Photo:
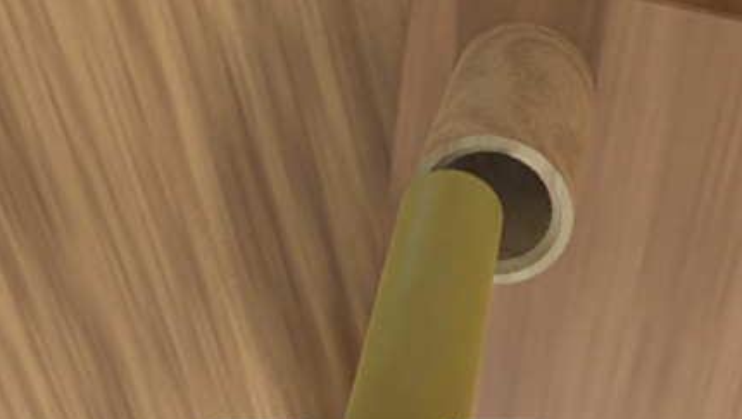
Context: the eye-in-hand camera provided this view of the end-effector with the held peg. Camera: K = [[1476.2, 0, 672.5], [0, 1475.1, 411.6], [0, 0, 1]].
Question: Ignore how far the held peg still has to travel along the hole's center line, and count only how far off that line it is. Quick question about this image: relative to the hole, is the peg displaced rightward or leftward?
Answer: It's displaced leftward.
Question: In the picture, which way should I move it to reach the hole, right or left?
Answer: right
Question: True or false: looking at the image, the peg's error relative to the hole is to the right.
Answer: False
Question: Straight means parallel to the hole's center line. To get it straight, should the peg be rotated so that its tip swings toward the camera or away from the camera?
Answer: Away from the camera
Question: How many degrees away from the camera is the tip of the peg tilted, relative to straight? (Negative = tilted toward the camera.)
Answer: -4°
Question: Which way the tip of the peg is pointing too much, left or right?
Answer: It points too much to the left.
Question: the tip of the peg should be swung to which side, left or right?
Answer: right
